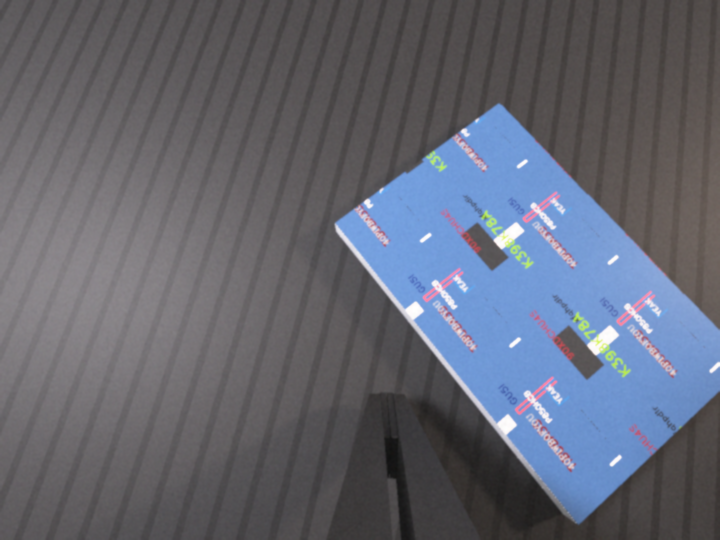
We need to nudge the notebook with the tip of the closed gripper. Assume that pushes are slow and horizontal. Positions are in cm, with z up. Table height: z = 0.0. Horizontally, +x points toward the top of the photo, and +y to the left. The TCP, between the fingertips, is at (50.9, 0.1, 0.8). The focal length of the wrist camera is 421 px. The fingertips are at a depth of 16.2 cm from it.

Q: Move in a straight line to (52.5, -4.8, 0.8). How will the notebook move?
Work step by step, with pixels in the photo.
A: The push goes from (385, 410) to (508, 368).
In the photo, it goes mostly right.
The center of mass is at (528, 292).
The push's line passes below the center of mass.
Pushing right, below the center of mass, turns it counterclockwise.
Answer: It slides, and turns counterclockwise by about 15° (seen from above).
